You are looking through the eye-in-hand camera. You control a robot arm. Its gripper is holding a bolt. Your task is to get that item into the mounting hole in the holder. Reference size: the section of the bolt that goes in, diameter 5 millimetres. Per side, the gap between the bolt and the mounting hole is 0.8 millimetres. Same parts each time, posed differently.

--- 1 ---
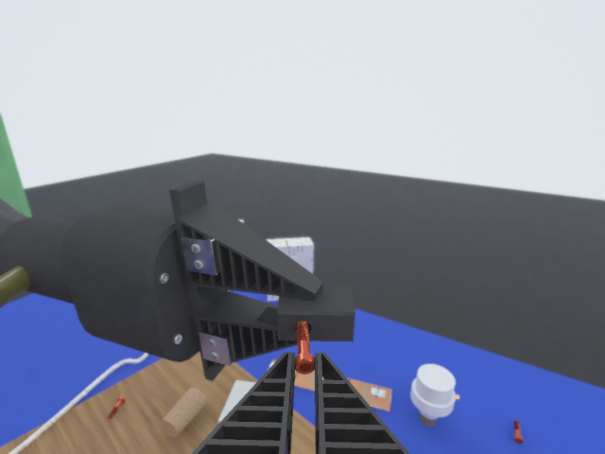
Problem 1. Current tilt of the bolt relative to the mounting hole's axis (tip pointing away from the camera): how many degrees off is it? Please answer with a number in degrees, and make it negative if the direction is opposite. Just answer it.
-2

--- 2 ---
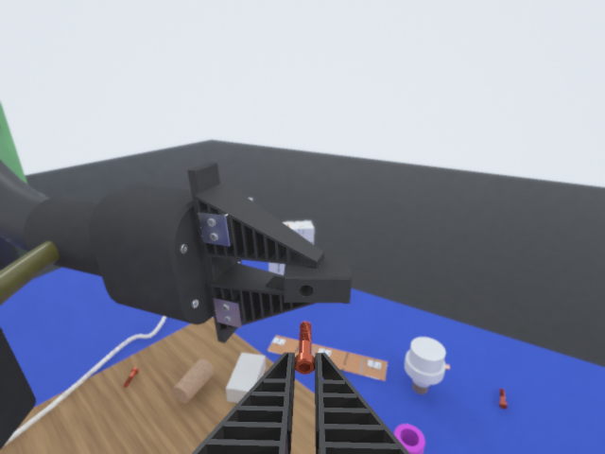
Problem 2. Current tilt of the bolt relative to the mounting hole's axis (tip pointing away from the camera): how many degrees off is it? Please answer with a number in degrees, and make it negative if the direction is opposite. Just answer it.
0

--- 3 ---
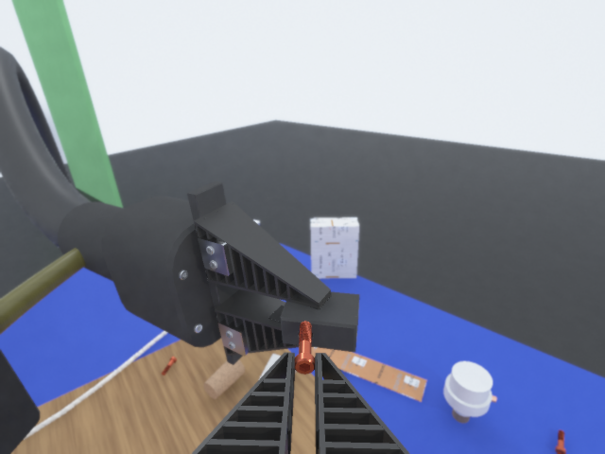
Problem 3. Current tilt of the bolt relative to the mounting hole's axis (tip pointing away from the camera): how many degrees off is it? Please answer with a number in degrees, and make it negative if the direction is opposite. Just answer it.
5

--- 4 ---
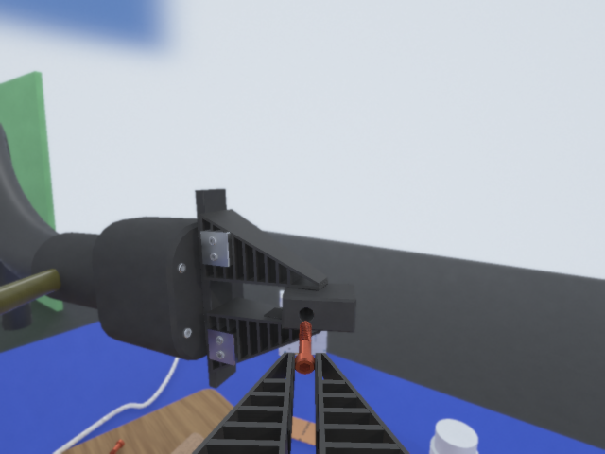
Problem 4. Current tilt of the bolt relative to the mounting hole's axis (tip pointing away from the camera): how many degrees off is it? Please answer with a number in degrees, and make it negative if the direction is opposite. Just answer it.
-14

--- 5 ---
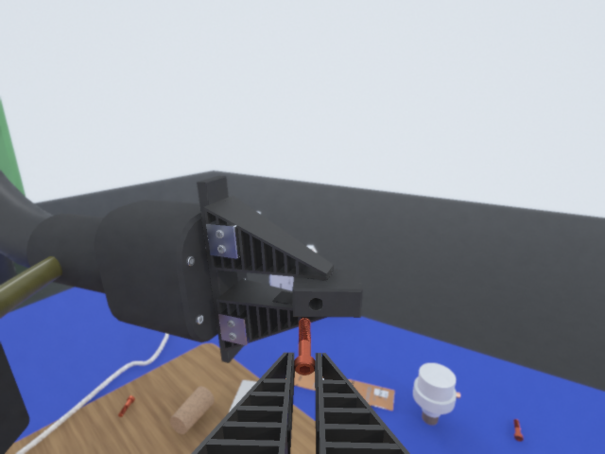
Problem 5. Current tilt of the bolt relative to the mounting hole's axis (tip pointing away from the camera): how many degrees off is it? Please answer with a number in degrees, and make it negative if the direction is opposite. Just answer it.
-13
